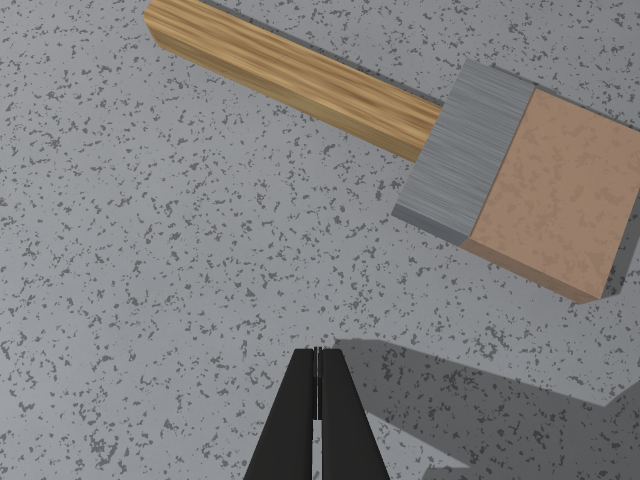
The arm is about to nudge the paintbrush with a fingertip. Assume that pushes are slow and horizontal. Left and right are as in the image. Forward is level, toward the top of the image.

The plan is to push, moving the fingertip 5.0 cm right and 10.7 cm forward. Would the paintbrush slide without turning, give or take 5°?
No.

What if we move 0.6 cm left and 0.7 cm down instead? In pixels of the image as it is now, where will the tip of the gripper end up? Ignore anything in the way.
[298, 367]

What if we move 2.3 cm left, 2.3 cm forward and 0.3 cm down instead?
[247, 293]

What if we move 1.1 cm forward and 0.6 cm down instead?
[317, 331]

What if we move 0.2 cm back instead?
[317, 374]

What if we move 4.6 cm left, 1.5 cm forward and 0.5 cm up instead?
[168, 317]
